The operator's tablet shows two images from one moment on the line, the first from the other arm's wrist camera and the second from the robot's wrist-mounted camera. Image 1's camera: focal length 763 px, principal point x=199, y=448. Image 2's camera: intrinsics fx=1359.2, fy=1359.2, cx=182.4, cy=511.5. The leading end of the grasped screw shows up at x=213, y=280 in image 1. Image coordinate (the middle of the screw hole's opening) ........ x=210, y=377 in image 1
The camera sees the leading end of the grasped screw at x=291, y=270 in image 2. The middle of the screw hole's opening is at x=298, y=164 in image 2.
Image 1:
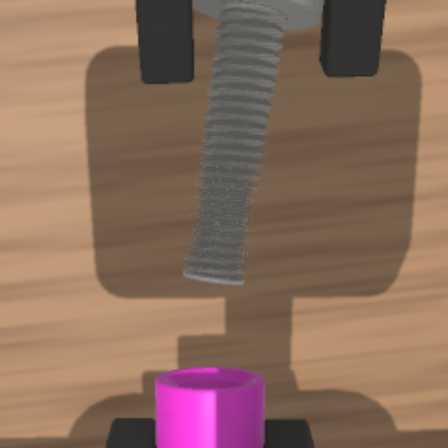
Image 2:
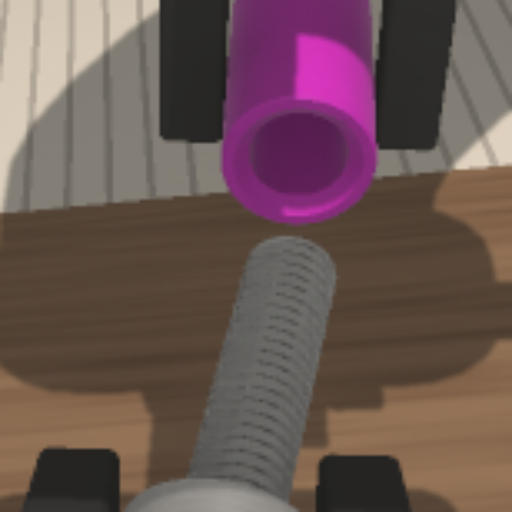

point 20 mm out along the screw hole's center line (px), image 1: x=210, y=269
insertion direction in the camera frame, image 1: [0.00, 0.95, 0.31]
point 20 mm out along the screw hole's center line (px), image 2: x=296, y=263
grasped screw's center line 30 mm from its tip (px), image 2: x=248, y=444
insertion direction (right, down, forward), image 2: [0.07, -0.78, 0.63]
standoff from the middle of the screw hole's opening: 18 mm
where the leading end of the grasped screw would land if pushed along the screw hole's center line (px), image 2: x=293, y=182
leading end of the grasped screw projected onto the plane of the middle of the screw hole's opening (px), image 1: x=212, y=374

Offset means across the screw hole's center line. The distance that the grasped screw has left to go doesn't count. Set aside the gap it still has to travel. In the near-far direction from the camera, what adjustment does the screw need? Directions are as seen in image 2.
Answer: Move it nearer the camera.

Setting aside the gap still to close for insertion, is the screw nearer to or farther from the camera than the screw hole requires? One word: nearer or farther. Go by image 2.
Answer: farther

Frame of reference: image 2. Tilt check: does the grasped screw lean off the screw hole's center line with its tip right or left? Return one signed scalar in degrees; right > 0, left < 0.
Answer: 9

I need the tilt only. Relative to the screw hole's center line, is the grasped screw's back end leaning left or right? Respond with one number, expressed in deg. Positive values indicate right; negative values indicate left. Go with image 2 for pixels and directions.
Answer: -9

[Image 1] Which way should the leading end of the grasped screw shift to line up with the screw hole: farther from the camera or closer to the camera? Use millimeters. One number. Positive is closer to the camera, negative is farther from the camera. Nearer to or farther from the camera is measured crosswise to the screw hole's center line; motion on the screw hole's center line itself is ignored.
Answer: 3

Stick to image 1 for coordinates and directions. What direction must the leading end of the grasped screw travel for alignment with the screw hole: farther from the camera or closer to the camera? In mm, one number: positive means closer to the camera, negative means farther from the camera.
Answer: 3
